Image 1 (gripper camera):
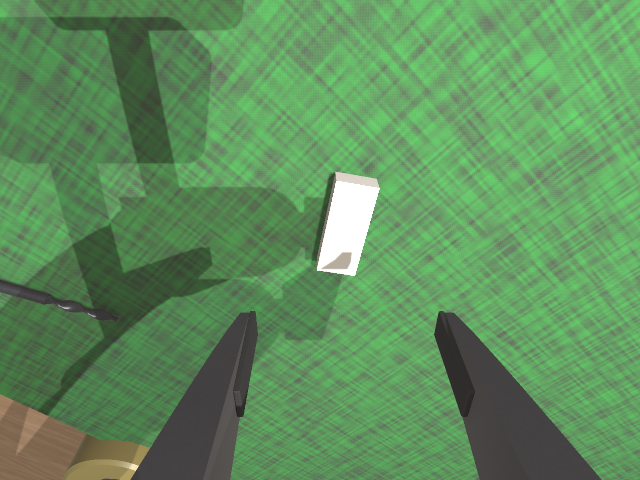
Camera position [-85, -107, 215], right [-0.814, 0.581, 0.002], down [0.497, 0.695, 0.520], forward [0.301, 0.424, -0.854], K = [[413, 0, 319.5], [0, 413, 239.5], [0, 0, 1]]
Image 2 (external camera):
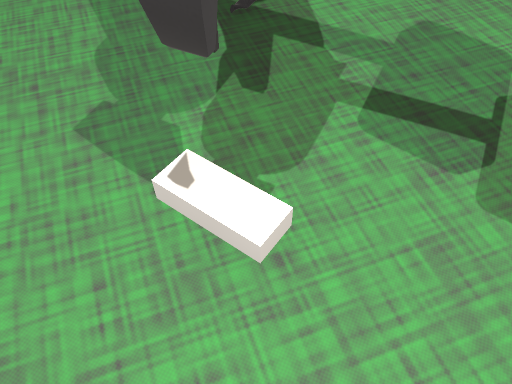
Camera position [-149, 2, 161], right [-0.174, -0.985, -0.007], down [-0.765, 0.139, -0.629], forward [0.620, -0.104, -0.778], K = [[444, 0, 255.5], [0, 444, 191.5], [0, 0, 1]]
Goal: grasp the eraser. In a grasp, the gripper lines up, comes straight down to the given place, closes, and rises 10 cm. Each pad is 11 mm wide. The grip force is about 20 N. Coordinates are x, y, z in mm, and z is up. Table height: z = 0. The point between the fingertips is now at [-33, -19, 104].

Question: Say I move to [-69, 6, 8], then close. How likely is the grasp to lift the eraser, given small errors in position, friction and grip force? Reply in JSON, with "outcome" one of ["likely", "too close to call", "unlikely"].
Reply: {"outcome": "unlikely"}

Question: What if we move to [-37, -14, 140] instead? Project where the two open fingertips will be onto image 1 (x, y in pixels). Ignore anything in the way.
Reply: [260, 411] and [484, 411]

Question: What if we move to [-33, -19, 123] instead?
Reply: [249, 362] and [449, 362]
